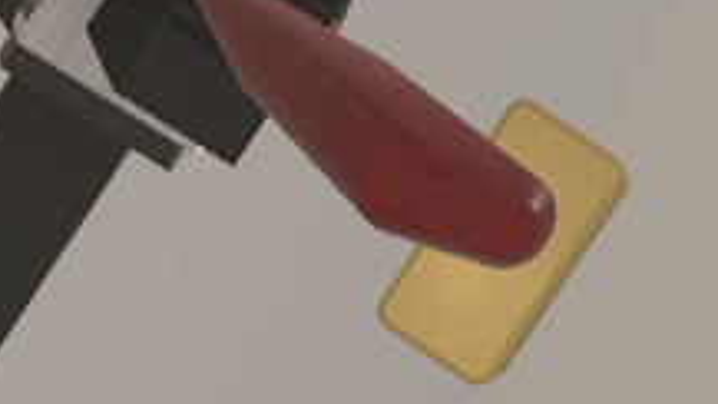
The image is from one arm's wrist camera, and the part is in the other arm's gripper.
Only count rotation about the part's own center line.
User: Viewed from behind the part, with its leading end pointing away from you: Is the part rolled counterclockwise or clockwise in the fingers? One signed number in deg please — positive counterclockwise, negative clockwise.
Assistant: -13.2
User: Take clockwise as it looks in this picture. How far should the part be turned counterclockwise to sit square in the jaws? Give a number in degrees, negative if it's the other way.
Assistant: -13.2
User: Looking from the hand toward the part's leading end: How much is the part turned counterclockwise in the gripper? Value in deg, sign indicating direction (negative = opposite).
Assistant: -13.2
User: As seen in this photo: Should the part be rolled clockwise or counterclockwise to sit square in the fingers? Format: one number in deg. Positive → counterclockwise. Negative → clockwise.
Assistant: -13.2
